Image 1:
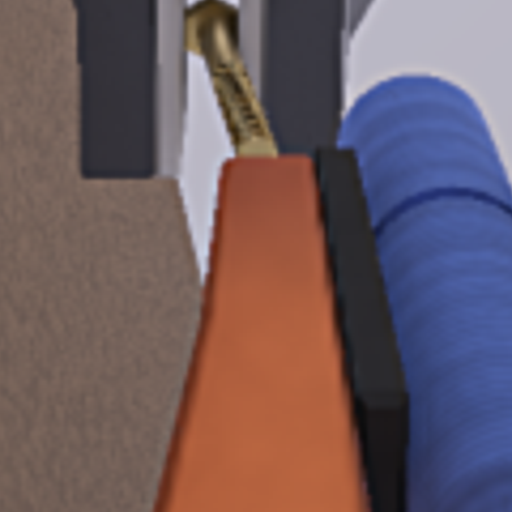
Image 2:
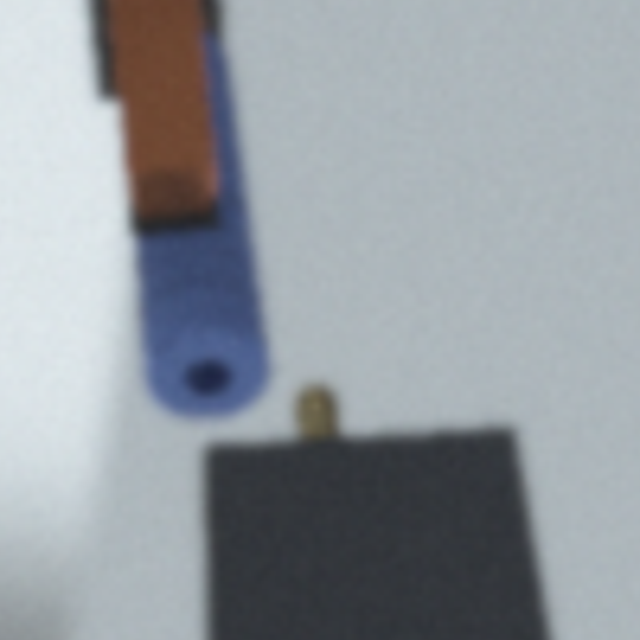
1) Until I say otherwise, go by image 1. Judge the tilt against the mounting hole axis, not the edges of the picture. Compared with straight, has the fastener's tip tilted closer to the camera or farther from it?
Farther from the camera.
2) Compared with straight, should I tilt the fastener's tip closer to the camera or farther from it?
Closer to the camera.
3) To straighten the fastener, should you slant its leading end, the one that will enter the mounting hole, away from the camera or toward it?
toward
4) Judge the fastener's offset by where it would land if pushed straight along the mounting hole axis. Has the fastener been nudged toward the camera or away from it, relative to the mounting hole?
Away from it
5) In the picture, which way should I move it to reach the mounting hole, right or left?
right
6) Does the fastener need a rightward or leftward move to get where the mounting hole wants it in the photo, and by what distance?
Rightward, 10 mm
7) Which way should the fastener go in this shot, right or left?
It should go right.
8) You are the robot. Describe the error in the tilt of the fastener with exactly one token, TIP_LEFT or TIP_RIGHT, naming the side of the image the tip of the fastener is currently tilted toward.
TIP_RIGHT
